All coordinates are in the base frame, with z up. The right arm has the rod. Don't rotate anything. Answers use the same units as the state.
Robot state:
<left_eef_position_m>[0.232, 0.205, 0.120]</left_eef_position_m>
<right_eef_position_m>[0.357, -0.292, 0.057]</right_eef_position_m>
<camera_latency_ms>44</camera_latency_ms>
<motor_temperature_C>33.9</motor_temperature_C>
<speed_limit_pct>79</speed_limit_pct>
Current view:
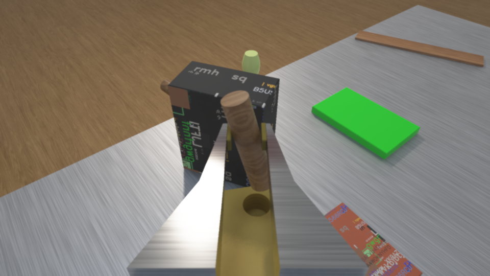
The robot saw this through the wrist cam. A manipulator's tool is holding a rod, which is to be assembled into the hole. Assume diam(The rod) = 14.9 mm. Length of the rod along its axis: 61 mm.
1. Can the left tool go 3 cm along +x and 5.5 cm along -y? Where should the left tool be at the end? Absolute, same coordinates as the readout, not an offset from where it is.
[0.262, 0.150, 0.120]
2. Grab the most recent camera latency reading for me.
44 ms
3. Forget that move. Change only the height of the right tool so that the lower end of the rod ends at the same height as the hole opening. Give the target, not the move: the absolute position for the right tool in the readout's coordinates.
[0.357, -0.292, 0.029]
